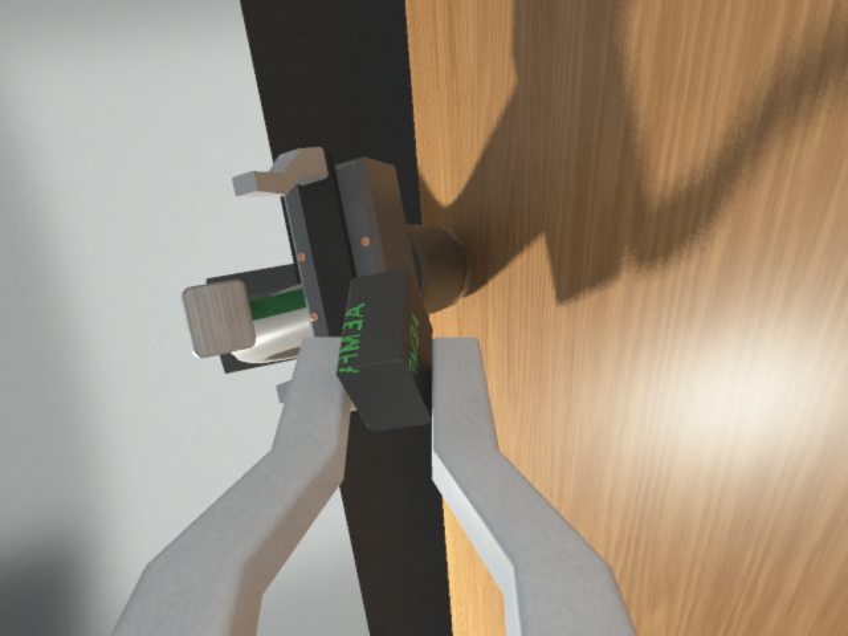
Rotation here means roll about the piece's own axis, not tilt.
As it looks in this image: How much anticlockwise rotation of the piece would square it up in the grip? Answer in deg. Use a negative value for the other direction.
-16

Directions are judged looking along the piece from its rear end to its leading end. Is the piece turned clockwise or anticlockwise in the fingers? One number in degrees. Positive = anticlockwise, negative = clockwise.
16
